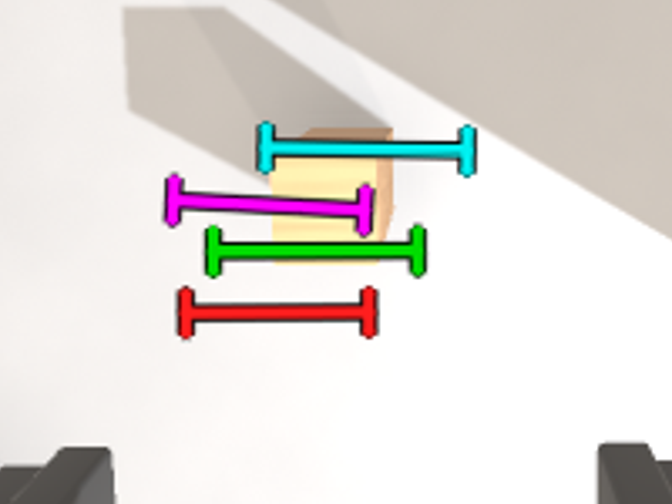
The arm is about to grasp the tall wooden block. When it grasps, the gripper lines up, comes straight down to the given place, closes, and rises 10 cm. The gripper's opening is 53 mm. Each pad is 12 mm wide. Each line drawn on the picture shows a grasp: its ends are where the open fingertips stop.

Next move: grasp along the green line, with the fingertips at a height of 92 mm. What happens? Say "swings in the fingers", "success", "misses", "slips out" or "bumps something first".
success
